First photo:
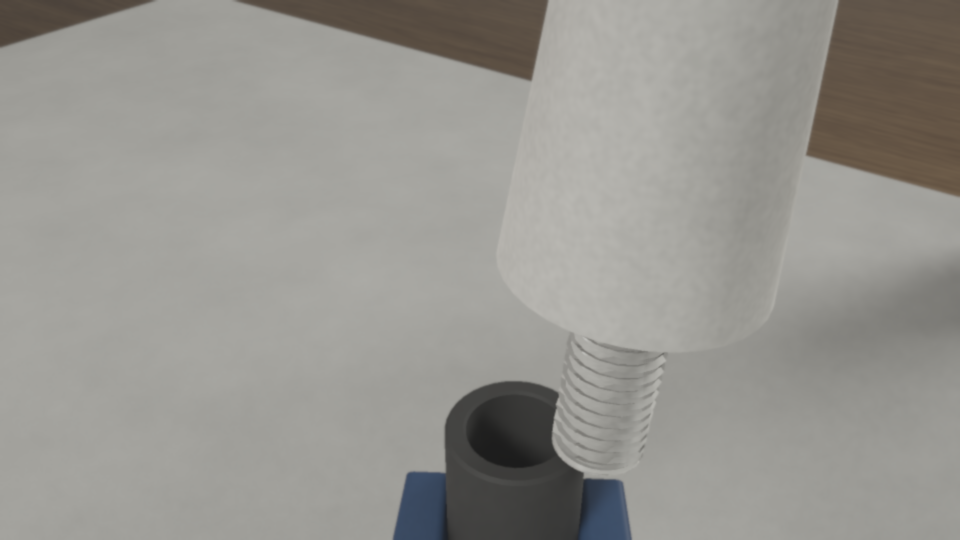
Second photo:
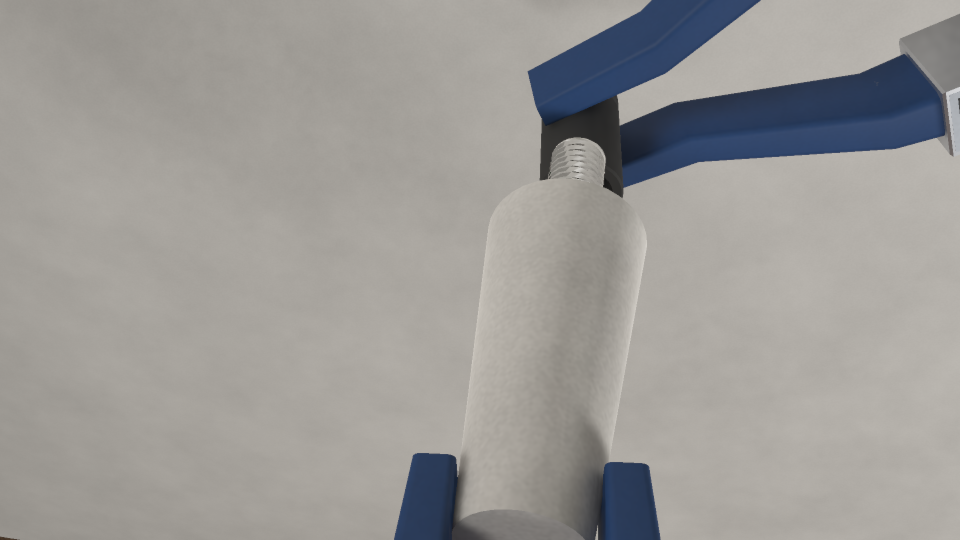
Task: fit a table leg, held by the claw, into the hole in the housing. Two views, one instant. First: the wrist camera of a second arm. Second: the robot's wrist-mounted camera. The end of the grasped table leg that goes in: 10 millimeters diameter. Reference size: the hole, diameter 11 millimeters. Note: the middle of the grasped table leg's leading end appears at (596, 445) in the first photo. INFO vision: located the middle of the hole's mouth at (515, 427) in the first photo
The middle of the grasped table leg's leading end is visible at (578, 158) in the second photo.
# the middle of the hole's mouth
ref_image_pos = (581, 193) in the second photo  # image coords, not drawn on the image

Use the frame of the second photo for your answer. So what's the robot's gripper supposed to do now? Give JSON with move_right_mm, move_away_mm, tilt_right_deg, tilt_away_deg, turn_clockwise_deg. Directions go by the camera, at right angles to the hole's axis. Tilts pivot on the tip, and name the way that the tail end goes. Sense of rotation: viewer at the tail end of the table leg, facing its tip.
{"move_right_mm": 0.4, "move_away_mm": 9.1, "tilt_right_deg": 5, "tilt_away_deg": 3, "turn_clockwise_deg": 0}
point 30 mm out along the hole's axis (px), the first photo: (522, 192)
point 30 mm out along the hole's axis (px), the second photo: (582, 315)
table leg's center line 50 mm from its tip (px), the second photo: (547, 371)
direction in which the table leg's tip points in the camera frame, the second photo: [0.17, -0.69, 0.71]
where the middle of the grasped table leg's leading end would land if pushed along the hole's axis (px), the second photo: (578, 156)
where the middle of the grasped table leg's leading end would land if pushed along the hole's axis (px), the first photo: (596, 449)
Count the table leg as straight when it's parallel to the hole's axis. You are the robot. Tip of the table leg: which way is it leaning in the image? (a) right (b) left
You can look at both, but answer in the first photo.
b
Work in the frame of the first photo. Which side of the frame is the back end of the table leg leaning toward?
Right
